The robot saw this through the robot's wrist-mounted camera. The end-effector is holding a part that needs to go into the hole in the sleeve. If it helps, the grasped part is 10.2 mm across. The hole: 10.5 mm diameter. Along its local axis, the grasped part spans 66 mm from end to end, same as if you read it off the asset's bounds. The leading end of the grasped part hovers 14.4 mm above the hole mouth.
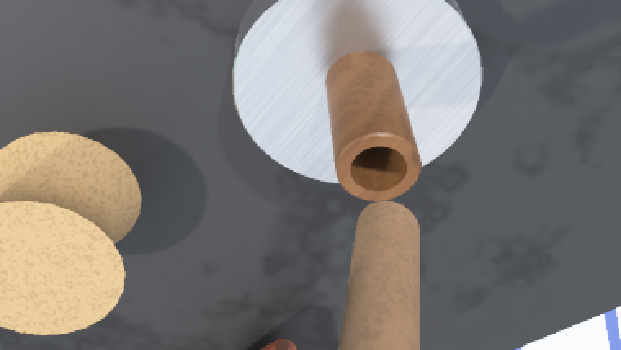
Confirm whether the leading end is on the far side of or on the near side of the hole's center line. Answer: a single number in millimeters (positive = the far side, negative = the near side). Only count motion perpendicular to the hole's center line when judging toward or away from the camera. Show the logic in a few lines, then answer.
Leading end at (388, 225), hole at (378, 169)
Gap along the axis ≈ 14.4 mm
Pushed straight in, it lands at (376, 163)
Its miss has a component of 5.9 px to the near side
Scale that way ≈ 4.3 px/mm
Offset = 5.9 / 4.3 = 1.4 mm
Final answer: -1.4
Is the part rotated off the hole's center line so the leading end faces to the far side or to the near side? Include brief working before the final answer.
Leading end at (388, 225)
20 mm back along its center line: (382, 311)
If it were straight, that would be at (410, 338)
The difference has a component of 25.1 px to the near side
At about 5.16 px/mm, that's 25.1 / 5.16 = 4.9 mm
Its tail end leans asin(4.9 / 20) = 14° that way, so its leading end points to the far side
Final answer: far side
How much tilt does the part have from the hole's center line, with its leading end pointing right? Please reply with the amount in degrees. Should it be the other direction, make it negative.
9
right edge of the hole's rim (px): (406, 164)
